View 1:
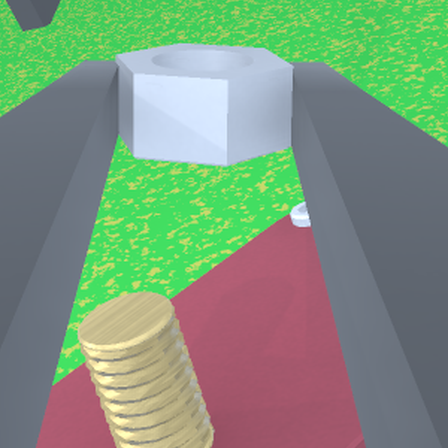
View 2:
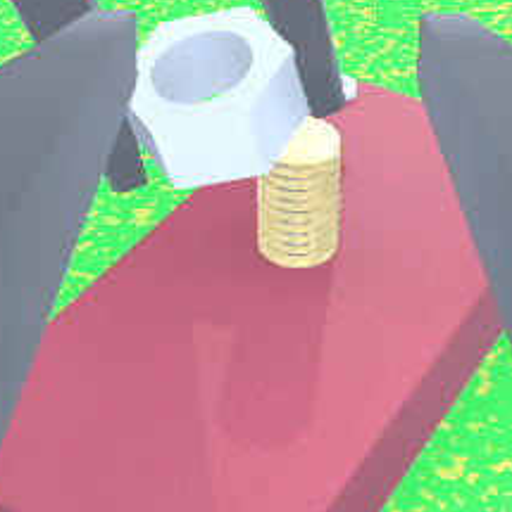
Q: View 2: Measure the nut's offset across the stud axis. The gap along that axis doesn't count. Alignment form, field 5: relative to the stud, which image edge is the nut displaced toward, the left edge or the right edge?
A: Left edge
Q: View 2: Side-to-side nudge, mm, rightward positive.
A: 9.7 mm
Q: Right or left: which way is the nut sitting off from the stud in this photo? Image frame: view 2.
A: left
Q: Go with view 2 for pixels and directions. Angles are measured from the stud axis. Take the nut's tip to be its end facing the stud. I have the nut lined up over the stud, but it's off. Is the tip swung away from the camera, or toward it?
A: Away from the camera.
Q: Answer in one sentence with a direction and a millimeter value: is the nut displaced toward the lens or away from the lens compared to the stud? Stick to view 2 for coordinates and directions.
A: It is displaced 16.5 mm toward the lens.
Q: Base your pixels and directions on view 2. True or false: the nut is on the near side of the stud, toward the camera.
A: True
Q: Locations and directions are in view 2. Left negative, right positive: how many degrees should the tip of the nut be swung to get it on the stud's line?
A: -14°
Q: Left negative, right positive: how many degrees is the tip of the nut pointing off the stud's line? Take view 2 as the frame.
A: 14°
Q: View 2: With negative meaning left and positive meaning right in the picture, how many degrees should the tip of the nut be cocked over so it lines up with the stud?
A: -14°
